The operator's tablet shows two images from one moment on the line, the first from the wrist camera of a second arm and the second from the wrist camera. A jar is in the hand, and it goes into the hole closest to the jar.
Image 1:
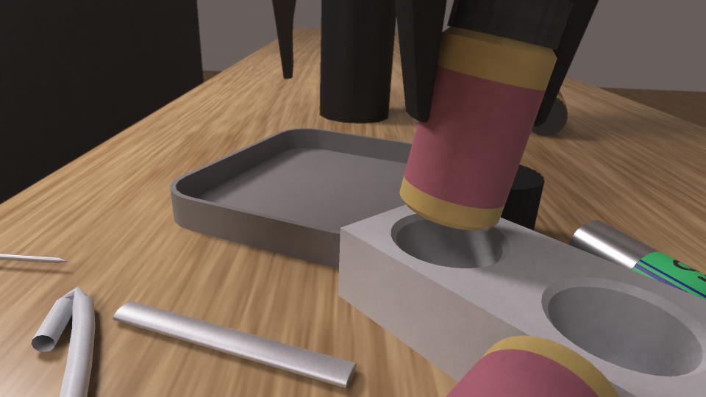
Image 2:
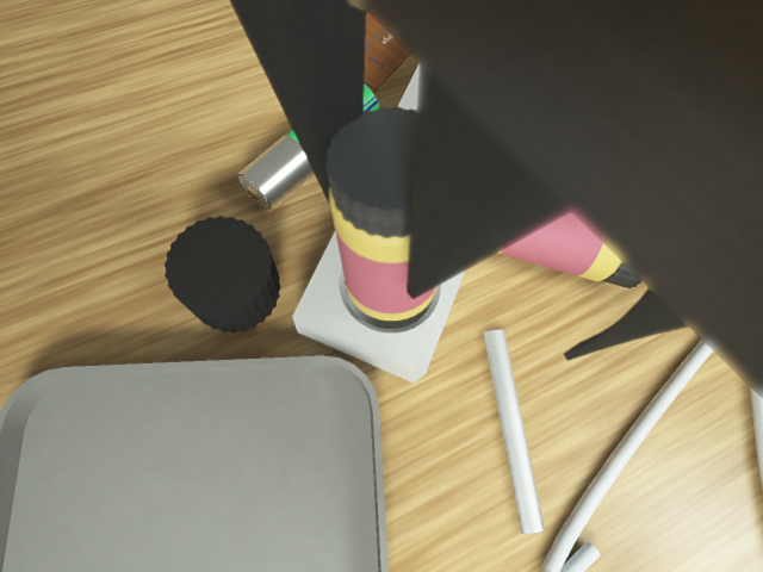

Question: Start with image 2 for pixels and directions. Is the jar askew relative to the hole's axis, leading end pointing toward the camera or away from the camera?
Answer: Toward

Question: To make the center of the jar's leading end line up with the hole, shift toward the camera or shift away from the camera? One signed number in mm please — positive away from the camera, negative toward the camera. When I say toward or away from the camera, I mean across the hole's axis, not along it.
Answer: +2

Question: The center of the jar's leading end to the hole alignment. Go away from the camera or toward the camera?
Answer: Away

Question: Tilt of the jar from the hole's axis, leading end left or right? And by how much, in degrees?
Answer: 8° right

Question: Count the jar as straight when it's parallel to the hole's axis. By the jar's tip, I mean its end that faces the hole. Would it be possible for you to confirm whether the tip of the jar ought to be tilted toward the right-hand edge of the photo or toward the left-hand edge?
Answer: It ought to be tilted toward the left-hand edge.
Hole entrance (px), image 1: [449, 237]
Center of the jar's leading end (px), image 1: [447, 209]
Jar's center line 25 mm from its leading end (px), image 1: [469, 136]
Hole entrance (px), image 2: [390, 283]
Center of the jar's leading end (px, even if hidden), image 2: [391, 280]
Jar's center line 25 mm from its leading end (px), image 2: [391, 244]
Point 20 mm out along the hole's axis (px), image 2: [396, 264]
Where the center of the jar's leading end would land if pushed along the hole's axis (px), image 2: [388, 287]
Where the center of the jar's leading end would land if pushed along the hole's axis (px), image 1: [443, 234]
